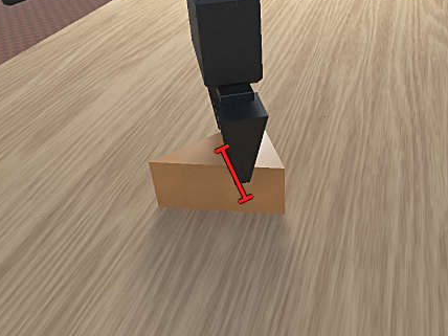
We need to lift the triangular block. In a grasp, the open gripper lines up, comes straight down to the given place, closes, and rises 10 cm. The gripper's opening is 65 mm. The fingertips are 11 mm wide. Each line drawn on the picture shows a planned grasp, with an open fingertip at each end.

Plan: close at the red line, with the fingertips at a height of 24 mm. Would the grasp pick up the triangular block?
Yes
